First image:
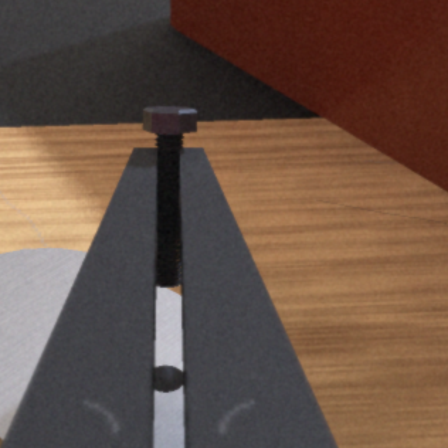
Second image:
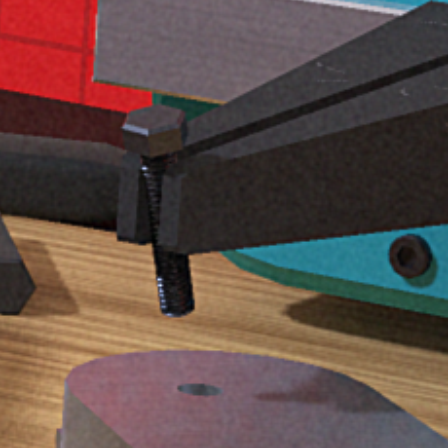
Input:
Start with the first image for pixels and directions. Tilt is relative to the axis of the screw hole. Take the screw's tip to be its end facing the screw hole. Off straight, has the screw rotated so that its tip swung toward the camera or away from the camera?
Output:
Toward the camera
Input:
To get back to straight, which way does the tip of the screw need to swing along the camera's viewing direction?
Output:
Away from the camera
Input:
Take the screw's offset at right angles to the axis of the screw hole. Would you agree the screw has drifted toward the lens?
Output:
No
